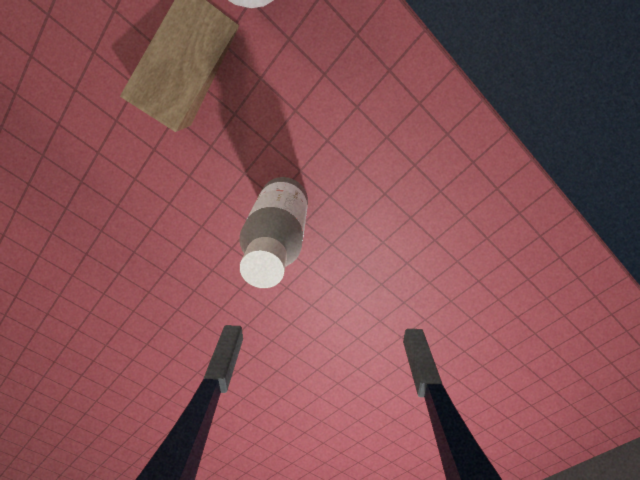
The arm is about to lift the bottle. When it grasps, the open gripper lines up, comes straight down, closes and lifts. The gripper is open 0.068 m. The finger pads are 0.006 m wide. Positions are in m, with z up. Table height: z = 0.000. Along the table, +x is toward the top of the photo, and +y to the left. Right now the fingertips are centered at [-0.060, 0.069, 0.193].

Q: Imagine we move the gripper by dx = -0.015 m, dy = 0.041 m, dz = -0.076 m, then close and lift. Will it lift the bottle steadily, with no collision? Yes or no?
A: Yes

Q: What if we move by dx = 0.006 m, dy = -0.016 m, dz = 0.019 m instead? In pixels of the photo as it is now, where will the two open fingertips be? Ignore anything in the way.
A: [272, 358] and [459, 362]

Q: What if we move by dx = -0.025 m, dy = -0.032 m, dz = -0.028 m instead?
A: [319, 332] and [447, 334]
